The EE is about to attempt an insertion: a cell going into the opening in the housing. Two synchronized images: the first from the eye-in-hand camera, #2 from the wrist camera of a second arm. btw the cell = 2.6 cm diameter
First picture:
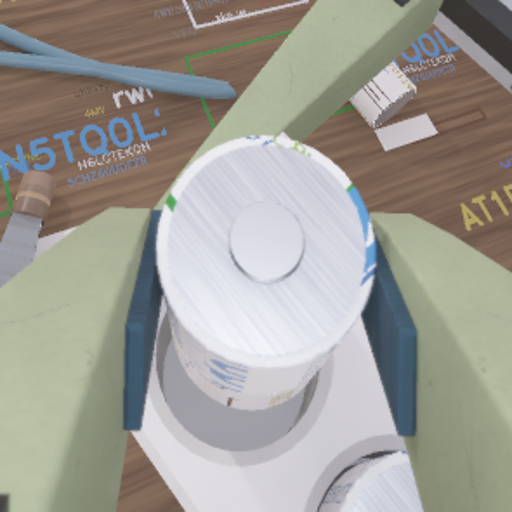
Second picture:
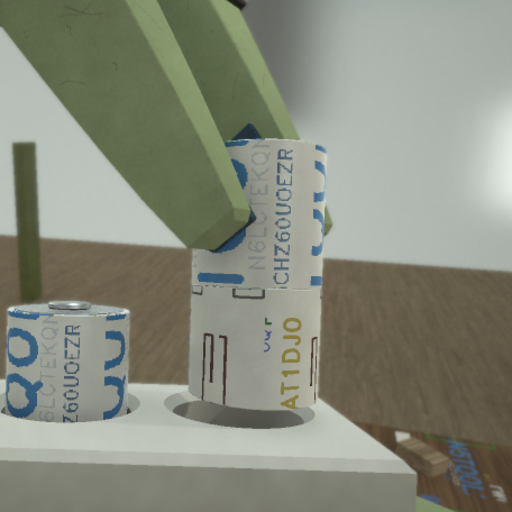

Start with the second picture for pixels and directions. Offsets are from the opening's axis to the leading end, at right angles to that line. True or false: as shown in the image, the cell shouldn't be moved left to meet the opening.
False
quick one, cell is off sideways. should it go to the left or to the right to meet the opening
to the left
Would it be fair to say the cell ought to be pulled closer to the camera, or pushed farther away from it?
pushed
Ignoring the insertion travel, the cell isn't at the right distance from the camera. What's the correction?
Move it farther from the camera.
